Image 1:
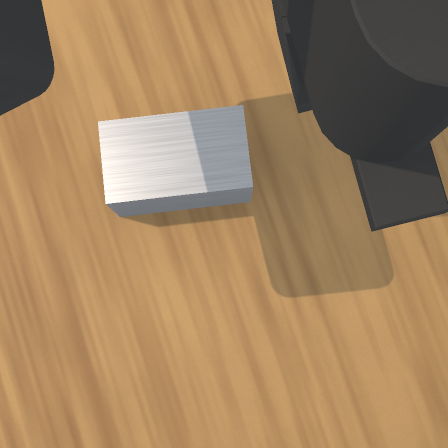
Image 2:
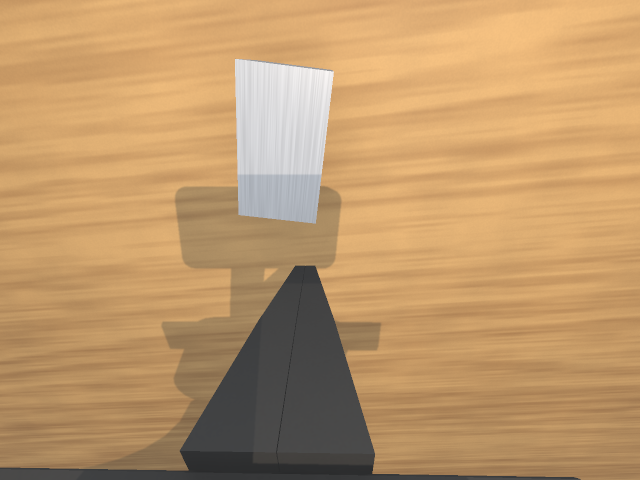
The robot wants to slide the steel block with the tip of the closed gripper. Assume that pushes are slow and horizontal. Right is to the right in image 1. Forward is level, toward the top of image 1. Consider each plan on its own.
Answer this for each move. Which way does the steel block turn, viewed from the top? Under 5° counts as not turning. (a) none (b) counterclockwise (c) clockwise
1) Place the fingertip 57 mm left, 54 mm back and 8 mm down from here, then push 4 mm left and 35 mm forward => c
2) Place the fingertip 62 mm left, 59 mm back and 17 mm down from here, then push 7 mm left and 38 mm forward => c
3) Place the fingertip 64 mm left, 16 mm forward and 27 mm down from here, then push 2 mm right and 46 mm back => b
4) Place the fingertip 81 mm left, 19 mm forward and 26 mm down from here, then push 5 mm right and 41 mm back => b
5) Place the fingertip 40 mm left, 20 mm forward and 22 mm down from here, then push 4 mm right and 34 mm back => c
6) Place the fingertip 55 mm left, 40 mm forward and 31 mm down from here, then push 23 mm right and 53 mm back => c
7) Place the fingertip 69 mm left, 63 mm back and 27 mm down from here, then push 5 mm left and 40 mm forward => c
